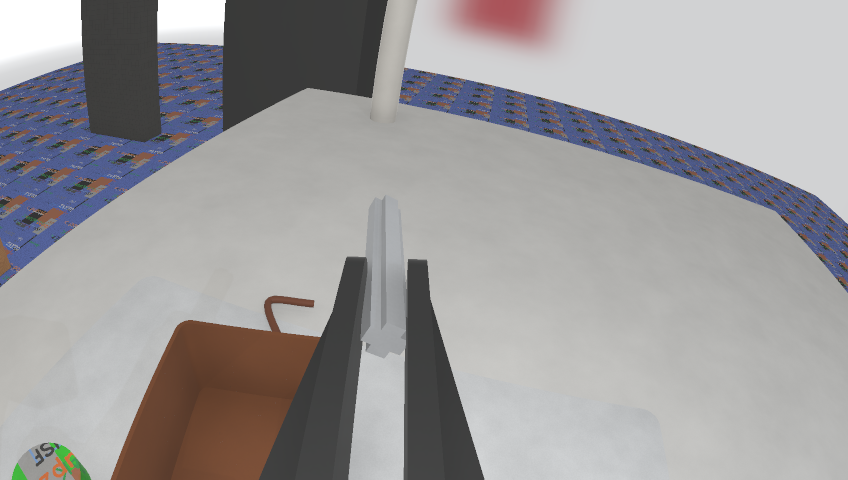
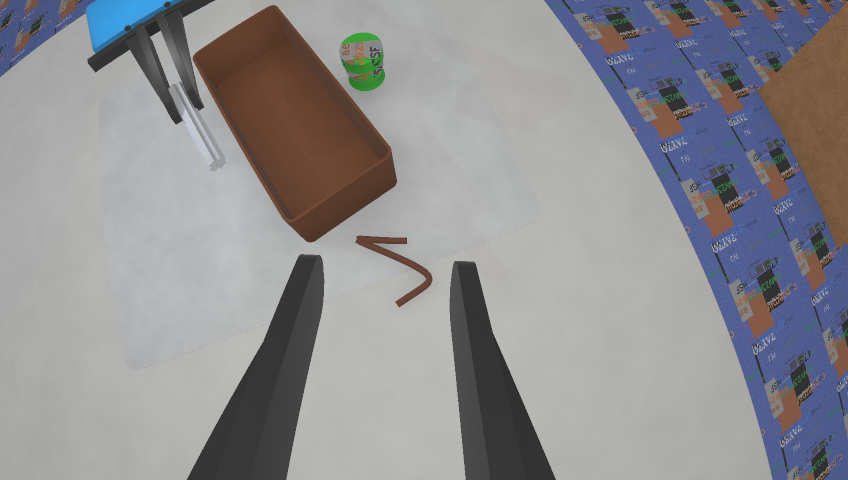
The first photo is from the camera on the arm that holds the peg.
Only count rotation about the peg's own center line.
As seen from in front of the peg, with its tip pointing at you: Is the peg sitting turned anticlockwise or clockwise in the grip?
Anticlockwise

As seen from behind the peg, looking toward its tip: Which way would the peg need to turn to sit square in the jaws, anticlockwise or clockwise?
Anticlockwise

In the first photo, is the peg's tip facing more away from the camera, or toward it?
Away

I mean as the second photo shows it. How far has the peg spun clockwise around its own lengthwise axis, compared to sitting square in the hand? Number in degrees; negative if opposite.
-28
